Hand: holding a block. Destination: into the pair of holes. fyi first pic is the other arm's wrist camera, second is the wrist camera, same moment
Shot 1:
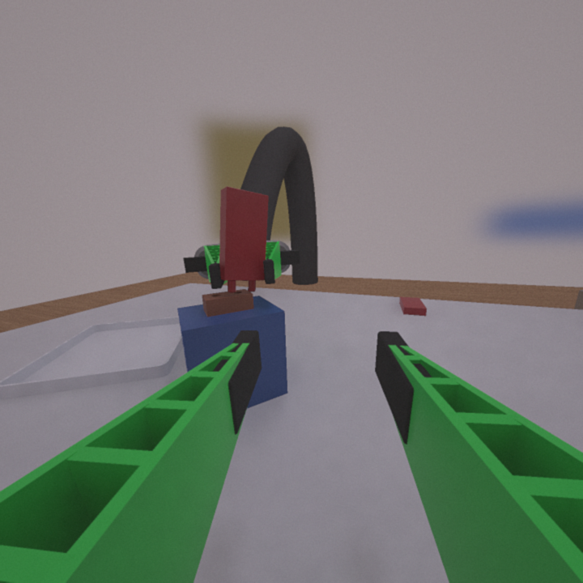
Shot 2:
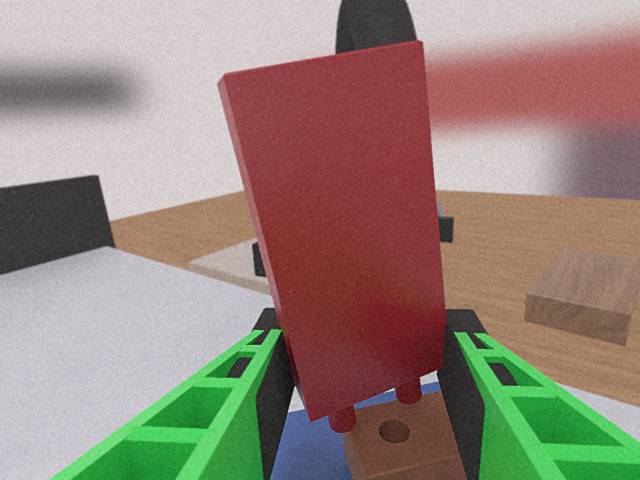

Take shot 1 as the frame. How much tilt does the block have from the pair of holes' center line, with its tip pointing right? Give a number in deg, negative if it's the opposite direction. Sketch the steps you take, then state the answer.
Tip at (241,291)
50 mm back along its center line: (244,227)
If it were straight, that would be at (236,226)
The difference has a component of 7.6 px right
At about 1.36 px/mm, that's 7.6 / 1.36 = 5.6 mm
Its back end leans asin(5.6 / 50) = 6° that way, so its tip points left
Final answer: -6
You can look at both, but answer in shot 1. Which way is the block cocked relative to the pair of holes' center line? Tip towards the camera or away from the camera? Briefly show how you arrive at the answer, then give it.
If it were straight, the block would be seen about 77° from end-on
It's seen about 80° from end-on
Its back end leans 80 - 77 = 3° away from the camera, so its tip points towards the camera
Final answer: towards
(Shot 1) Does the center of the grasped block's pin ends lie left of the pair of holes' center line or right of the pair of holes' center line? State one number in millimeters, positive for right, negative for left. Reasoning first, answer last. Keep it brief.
Tip at (241,291), pair of holes at (227,293)
Gap along the axis ≈ 1.5 mm
Pushed straight in, it lands at (242,293)
Its miss has a component of 14.8 px right
Scale that way ≈ 1.29 px/mm
Offset = 14.8 / 1.29 = 11.5 mm
Final answer: 11.5
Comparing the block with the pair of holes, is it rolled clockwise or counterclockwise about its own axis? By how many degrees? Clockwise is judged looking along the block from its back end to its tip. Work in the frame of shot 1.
6 deg counterclockwise
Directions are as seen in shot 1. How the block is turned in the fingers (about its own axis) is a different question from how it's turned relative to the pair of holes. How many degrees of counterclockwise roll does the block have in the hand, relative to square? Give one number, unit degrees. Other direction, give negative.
24
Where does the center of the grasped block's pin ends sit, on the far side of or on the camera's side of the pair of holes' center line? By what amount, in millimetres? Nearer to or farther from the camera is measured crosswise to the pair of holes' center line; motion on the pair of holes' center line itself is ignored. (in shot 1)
3.1 mm to the camera's side
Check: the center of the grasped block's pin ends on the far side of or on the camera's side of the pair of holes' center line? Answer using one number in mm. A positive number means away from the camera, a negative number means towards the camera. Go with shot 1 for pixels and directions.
-3.1
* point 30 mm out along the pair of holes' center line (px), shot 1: (223,256)
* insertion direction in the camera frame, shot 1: [0.03, 0.97, 0.24]
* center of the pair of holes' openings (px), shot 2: (429,423)
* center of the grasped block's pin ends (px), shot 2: (376,409)
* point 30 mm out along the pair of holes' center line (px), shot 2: (431,301)
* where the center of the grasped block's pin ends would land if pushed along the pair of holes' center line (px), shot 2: (377,415)
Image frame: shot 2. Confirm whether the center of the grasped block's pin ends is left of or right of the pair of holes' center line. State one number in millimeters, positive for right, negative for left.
-11.8
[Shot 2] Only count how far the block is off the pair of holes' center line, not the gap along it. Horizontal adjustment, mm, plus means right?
11.8 mm
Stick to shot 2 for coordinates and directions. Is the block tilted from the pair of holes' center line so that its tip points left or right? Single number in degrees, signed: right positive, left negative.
6
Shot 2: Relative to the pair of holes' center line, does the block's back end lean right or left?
left
